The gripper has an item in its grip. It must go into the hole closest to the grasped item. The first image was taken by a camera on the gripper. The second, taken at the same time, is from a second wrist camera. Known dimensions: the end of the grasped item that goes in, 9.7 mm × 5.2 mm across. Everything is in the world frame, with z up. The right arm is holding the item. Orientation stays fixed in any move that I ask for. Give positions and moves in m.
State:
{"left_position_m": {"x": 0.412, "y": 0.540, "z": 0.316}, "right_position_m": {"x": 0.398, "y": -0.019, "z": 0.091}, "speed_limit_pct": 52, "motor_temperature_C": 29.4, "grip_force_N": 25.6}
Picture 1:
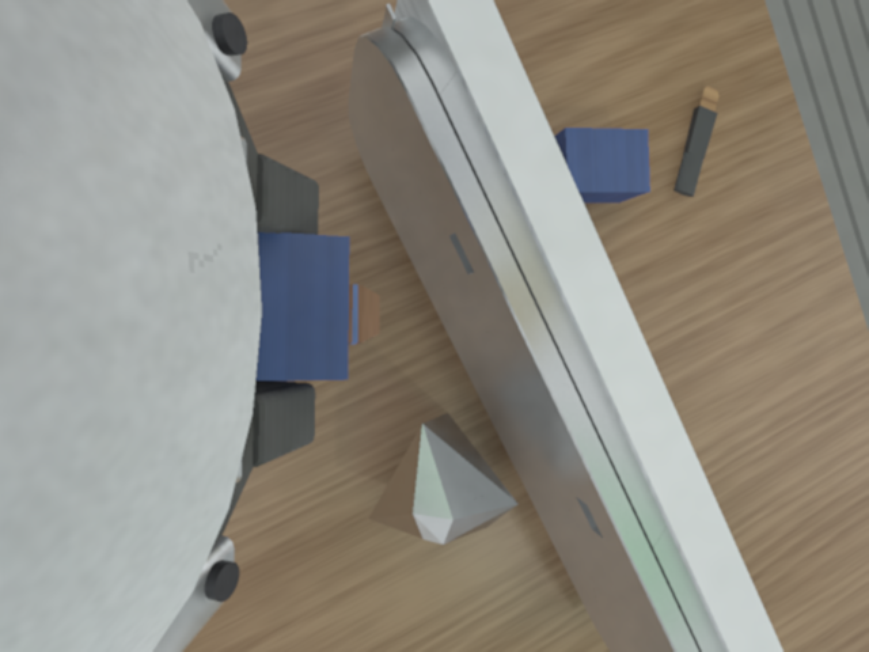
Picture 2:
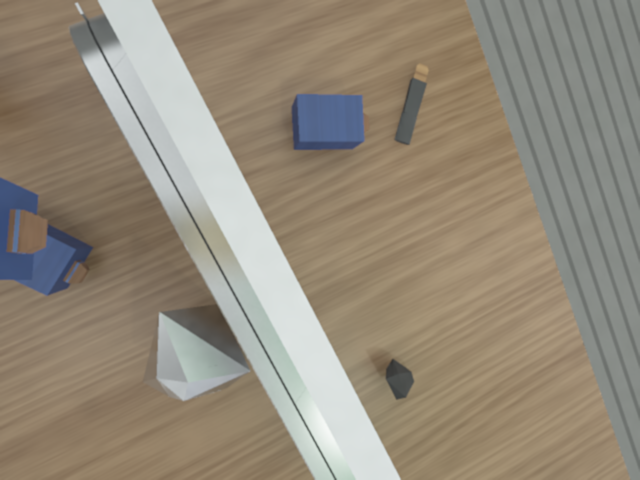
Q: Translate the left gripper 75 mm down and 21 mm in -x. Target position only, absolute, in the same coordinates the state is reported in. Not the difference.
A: {"x": 0.391, "y": 0.540, "z": 0.241}
